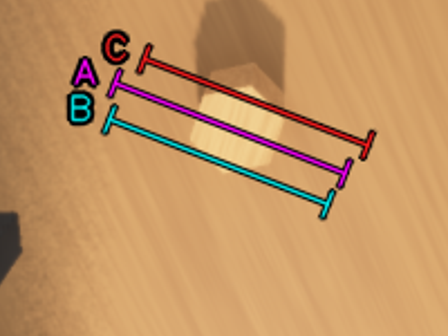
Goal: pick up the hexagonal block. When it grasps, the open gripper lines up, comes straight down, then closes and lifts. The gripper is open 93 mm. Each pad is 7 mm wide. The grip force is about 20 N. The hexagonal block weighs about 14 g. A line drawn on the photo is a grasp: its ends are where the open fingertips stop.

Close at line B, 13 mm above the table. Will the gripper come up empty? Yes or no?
Yes
